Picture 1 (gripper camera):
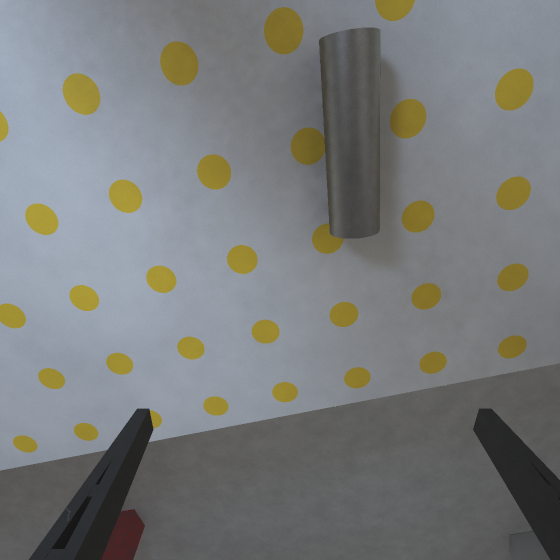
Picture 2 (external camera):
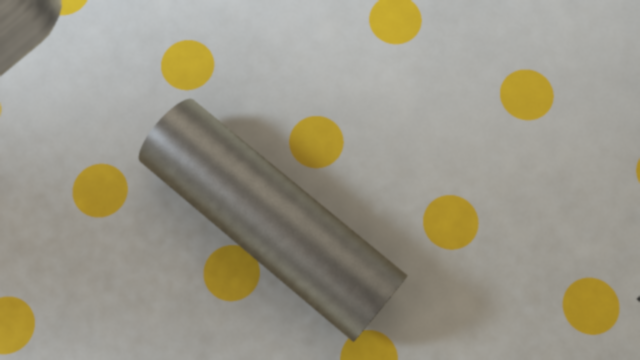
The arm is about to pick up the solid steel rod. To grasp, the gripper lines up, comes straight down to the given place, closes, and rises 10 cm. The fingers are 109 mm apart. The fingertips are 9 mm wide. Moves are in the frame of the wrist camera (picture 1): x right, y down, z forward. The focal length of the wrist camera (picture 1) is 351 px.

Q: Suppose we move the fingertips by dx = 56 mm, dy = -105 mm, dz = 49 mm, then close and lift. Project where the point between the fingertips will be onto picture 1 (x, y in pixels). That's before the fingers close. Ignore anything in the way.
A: [419, 156]

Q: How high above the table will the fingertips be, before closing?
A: 12 mm

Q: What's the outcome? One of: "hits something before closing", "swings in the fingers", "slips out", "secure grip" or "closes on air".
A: secure grip

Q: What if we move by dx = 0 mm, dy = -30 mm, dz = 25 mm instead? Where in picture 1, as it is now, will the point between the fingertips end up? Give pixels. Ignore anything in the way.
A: [307, 320]

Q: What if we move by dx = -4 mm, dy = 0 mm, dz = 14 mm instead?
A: [299, 404]
